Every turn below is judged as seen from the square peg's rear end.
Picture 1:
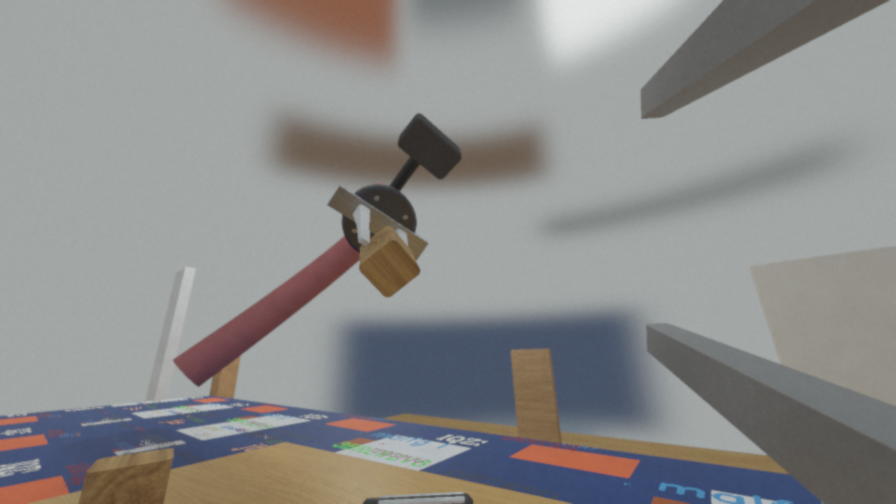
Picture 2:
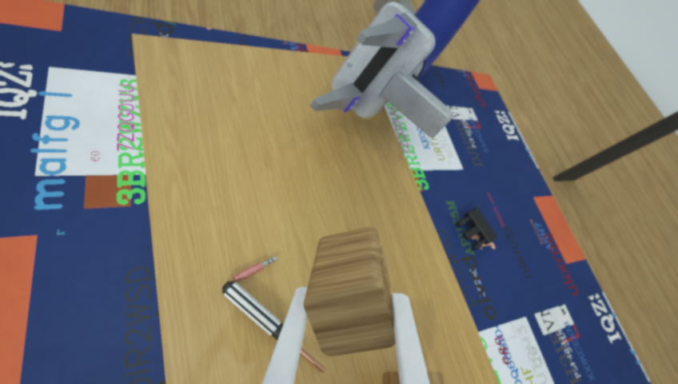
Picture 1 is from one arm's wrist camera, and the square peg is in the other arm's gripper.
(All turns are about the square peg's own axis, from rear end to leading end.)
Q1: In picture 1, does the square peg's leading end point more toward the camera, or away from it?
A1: Toward

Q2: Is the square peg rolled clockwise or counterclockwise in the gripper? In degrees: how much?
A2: 17 degrees counterclockwise
